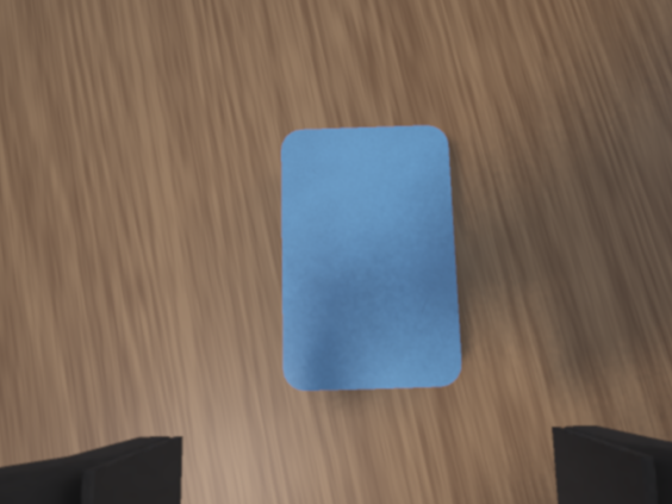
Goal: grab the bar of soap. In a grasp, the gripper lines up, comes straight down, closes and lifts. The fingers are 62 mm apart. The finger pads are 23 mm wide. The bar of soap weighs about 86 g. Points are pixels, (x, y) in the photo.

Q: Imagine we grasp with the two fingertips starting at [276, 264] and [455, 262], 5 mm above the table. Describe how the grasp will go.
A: It's held firmly, and lifts cleanly.
